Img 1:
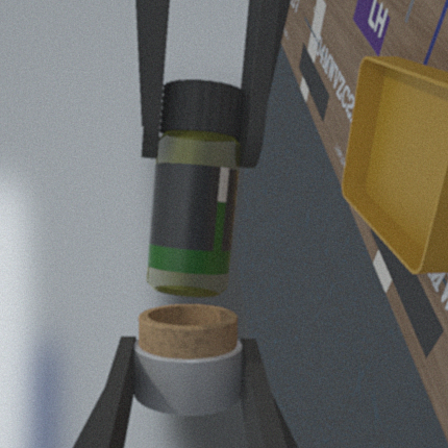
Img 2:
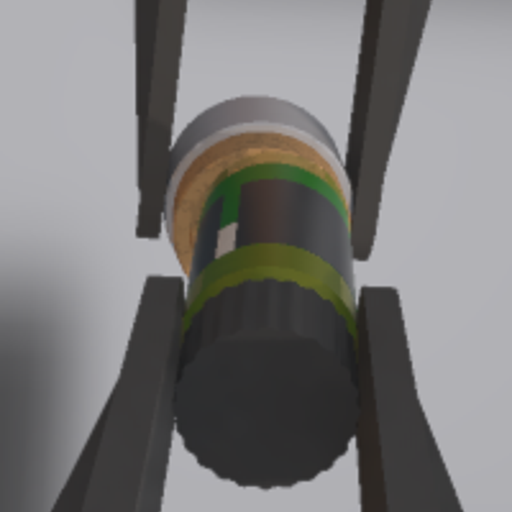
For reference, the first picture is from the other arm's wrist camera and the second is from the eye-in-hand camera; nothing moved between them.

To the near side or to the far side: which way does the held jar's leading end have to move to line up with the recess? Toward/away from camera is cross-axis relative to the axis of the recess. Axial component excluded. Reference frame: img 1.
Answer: far side
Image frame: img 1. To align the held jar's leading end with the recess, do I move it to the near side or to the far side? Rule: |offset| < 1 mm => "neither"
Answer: far side
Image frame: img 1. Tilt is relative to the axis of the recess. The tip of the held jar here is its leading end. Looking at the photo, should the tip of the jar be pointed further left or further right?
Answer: It should be pointed further right.
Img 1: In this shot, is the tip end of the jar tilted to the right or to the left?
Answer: It's tilted to the left.
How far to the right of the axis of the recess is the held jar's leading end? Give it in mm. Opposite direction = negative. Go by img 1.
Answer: -0.5
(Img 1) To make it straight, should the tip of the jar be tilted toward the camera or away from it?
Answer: The tip should be tilted 2° away from the camera.
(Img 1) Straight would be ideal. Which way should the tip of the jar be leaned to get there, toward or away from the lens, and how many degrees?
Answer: Away from the lens, 2°
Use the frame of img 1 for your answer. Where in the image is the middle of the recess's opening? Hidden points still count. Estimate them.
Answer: (188, 314)
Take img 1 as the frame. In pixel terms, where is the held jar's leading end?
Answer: (186, 291)
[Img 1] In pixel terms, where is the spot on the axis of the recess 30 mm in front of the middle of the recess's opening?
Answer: (188, 211)
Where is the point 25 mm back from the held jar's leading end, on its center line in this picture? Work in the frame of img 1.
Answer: (194, 199)
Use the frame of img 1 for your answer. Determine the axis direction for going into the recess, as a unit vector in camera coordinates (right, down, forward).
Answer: [0.00, 0.99, 0.16]
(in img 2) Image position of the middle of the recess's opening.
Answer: (262, 232)
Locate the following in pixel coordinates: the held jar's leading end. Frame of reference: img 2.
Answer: (274, 215)
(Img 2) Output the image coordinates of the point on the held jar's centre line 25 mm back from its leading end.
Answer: (271, 291)
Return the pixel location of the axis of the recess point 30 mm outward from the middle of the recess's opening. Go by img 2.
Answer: (275, 318)
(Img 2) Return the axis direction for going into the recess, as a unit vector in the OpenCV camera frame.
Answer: [-0.06, -0.31, 0.95]
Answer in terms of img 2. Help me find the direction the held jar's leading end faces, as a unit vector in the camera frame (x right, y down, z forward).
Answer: [0.03, -0.34, 0.94]
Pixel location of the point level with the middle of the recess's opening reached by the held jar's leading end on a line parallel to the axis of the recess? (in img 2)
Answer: (270, 195)
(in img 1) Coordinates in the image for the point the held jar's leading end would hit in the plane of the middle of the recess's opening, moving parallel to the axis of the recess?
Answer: (186, 320)
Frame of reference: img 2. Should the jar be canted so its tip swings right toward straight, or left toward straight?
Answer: Left
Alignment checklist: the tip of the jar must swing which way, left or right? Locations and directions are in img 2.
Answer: left
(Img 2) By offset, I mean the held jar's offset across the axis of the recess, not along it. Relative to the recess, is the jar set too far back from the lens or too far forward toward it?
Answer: Too far forward toward the lens, 6.2 mm.
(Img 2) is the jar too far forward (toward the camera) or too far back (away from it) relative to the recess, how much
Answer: too far forward, 6.2 mm
